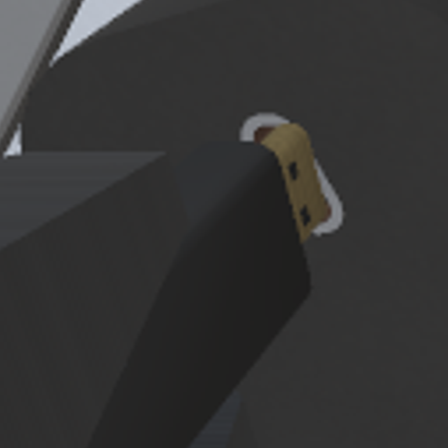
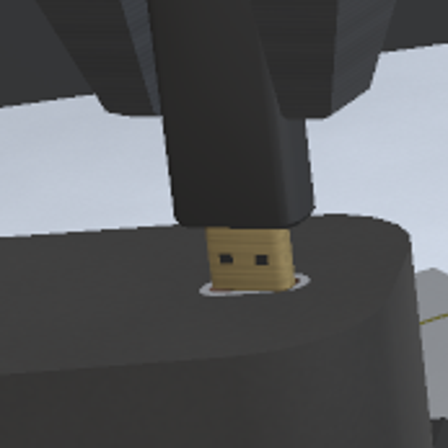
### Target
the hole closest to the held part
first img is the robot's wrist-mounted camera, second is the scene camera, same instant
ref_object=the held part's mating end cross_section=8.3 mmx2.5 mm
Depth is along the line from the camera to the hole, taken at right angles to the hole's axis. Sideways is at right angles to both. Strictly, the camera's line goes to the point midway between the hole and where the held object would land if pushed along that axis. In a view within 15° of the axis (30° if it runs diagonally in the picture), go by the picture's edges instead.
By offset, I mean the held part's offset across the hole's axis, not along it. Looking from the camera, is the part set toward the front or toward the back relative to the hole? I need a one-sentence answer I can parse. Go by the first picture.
It is set toward the front.
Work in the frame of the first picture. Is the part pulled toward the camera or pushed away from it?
pulled
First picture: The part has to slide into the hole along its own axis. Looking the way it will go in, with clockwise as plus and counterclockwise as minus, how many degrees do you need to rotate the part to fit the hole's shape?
-16°
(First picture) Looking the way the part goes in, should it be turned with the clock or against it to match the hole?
Against it
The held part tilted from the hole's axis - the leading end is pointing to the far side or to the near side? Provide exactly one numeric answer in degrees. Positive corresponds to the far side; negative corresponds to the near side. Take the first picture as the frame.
0
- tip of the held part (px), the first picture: [302, 171]
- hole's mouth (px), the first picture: [293, 175]
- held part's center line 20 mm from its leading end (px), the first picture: [159, 325]
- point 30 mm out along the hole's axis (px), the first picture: [55, 430]
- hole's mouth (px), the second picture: [254, 285]
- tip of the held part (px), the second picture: [254, 287]
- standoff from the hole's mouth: 0.1 mm
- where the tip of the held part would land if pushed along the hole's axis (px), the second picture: [254, 288]
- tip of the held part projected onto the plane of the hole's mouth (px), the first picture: [303, 170]
